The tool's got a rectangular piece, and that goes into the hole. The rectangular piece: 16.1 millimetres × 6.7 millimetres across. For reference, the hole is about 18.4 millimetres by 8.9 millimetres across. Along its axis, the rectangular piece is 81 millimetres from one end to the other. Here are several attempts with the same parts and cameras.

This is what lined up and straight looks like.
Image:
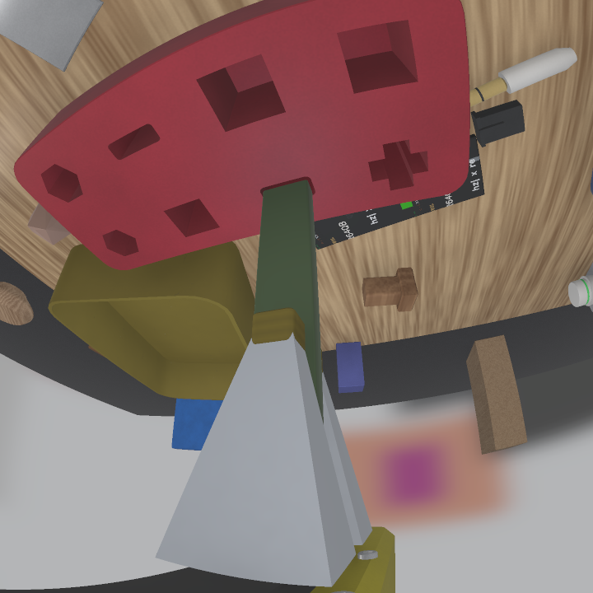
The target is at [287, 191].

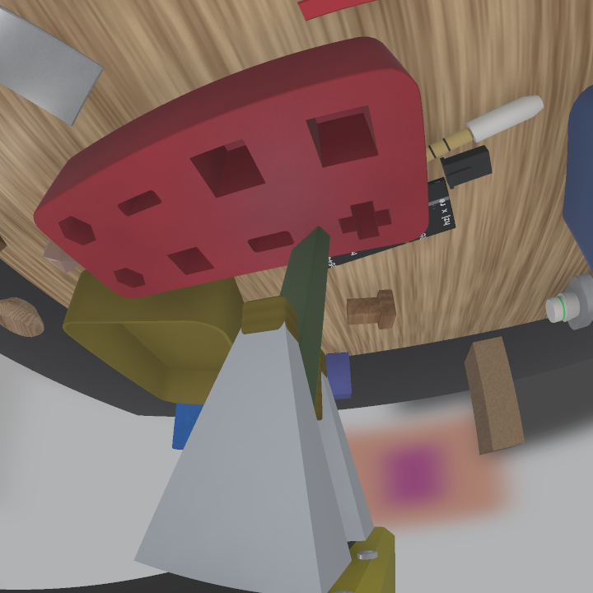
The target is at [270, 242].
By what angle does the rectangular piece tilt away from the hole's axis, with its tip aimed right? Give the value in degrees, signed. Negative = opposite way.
8
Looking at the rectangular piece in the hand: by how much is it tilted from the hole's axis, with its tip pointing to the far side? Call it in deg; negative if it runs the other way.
20
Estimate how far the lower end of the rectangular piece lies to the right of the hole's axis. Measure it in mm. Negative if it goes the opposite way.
16
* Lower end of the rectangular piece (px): [310, 243]
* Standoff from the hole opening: 5 mm

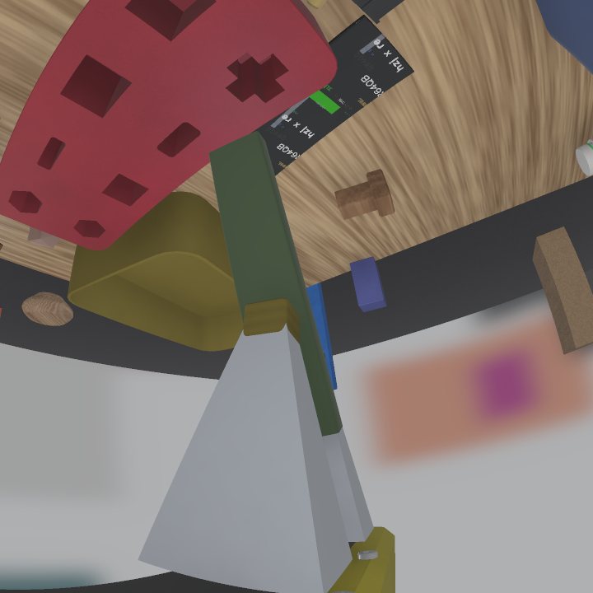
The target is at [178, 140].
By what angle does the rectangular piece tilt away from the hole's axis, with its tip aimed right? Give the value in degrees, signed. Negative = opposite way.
-10
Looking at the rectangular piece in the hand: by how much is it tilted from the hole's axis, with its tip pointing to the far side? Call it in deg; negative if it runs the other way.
-9
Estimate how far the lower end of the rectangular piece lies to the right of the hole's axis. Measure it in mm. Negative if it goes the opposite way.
20
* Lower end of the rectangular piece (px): [237, 147]
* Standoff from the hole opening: 26 mm

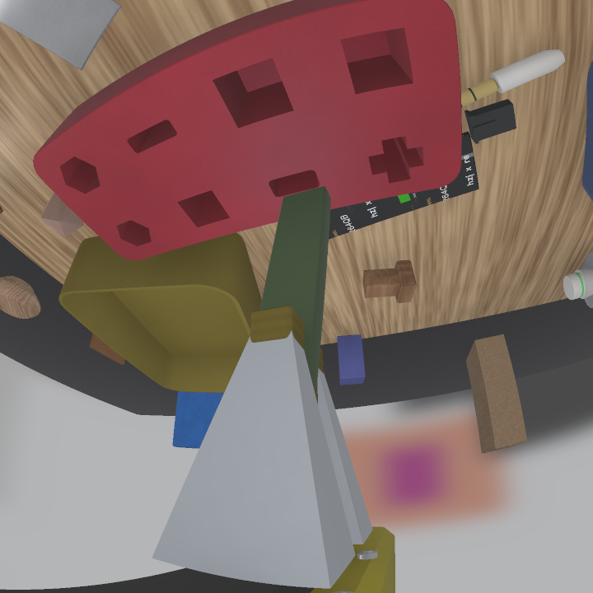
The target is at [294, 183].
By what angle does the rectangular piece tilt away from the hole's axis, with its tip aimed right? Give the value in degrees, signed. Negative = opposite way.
7
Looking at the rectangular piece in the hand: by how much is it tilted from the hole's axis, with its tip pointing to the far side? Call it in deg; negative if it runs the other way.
2
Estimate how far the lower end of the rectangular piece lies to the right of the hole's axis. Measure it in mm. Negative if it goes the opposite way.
4
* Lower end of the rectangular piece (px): [306, 198]
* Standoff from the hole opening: 10 mm

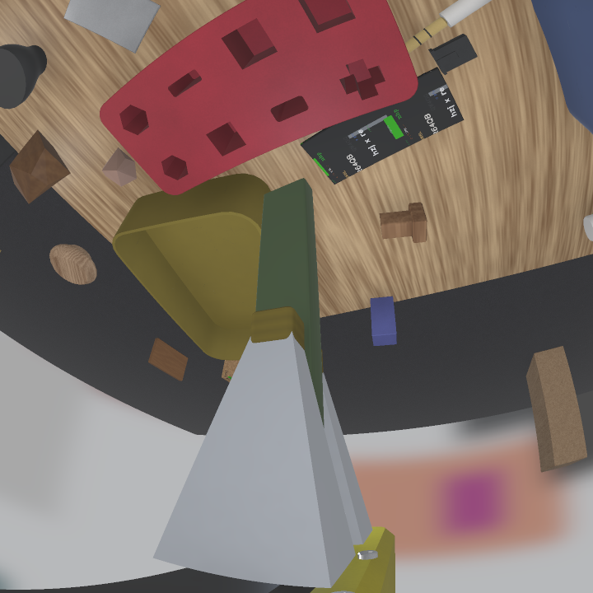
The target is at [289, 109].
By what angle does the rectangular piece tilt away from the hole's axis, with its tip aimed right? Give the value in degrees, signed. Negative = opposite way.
-6
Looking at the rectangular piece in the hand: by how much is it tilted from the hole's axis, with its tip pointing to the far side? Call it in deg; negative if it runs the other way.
-3
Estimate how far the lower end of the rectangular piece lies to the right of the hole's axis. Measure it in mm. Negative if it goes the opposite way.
7
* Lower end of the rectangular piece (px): [287, 192]
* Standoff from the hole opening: 67 mm
